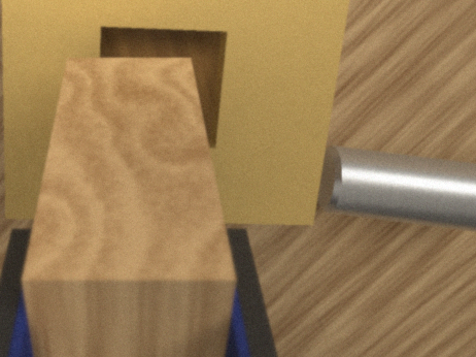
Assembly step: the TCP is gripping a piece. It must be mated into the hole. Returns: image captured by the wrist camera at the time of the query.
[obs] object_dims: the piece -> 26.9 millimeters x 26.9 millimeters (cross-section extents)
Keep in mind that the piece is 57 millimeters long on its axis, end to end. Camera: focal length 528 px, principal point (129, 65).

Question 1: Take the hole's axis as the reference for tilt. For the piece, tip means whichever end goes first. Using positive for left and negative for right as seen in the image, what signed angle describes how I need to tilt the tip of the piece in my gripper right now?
5°
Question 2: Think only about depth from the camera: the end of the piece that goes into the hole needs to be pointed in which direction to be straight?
Away from the camera
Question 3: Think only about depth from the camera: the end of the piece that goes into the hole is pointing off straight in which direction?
Toward the camera
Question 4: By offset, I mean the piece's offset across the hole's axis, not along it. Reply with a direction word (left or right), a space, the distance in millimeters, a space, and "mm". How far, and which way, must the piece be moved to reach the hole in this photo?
right 8.2 mm
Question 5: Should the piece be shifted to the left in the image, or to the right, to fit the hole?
It should be shifted to the right.
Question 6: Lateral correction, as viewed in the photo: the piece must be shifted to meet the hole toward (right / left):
Right
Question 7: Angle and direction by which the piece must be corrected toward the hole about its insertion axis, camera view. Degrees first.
3° clockwise
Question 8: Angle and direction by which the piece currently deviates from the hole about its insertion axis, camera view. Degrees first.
3° counterclockwise
